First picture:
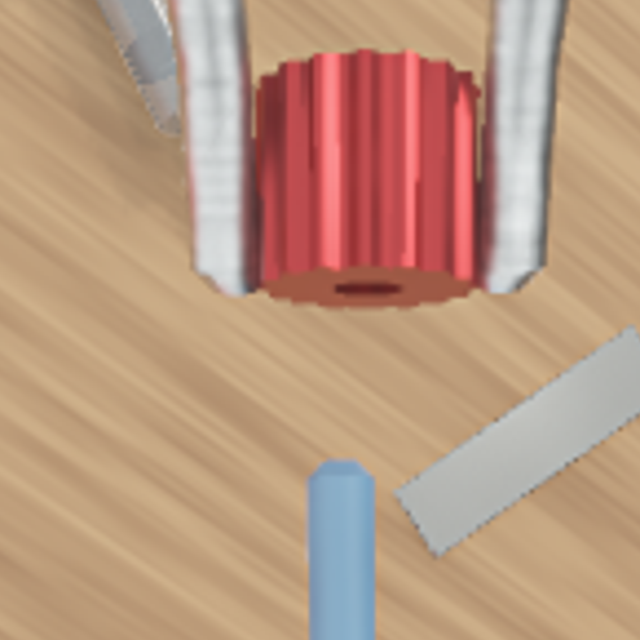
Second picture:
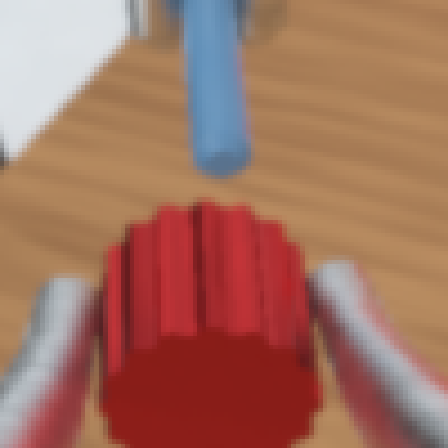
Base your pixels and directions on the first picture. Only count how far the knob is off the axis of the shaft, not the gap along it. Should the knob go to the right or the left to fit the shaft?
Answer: It should go to the left.
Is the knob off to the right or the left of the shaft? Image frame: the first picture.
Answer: It's off to the right.
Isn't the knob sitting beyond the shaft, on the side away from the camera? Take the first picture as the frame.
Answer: Yes
